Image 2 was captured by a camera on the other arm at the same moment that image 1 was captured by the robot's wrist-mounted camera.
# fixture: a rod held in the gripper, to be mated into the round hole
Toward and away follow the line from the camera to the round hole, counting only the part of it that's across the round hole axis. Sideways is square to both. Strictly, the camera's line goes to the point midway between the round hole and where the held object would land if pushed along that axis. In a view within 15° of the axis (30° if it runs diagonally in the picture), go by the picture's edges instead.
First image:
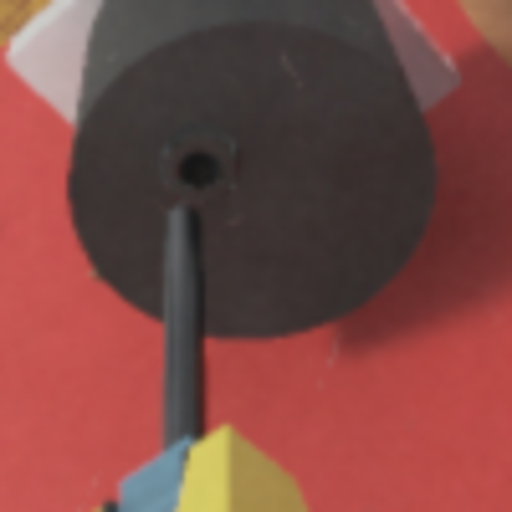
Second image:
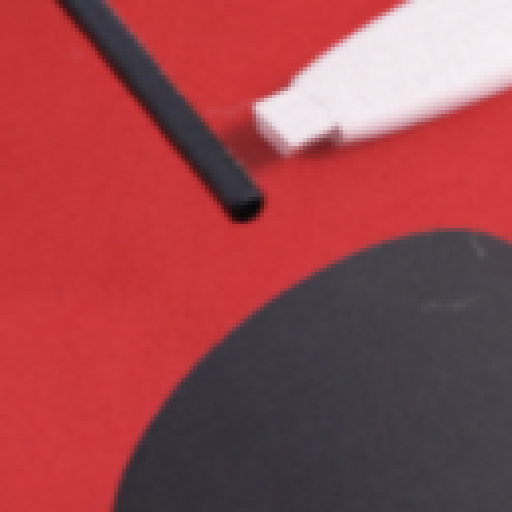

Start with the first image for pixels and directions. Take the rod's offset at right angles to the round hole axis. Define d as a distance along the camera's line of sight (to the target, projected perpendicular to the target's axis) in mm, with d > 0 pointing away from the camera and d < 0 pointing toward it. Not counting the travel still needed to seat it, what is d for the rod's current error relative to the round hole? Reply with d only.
-3.1

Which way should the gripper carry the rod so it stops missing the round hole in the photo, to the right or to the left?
It should carry it to the right.

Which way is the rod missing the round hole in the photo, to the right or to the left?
It's missing it to the left.
